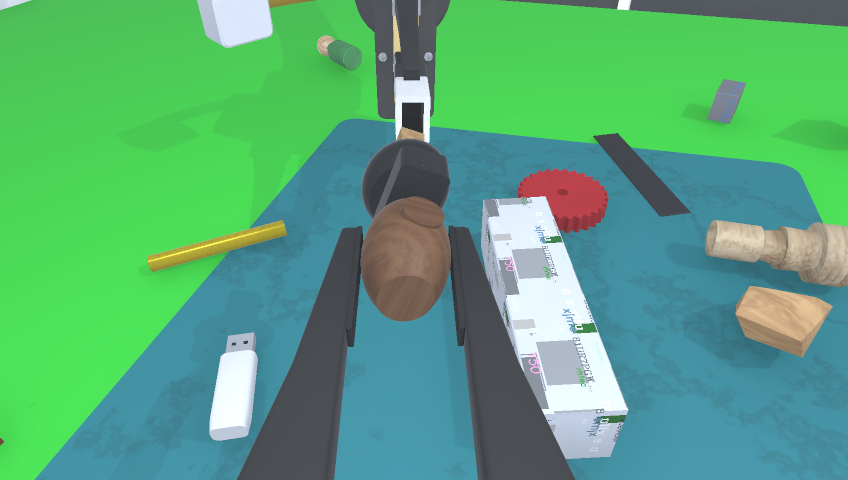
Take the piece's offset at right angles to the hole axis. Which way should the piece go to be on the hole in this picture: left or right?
right
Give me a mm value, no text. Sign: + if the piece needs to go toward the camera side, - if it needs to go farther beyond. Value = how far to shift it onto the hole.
-5.5
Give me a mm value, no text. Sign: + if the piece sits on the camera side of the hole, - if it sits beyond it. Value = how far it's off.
5.5
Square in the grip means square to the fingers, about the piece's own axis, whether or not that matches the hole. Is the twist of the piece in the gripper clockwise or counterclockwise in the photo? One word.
clockwise
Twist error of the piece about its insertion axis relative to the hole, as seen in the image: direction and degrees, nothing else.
clockwise 20°
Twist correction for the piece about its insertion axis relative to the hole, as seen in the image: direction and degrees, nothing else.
counterclockwise 20°
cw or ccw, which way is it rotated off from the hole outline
cw
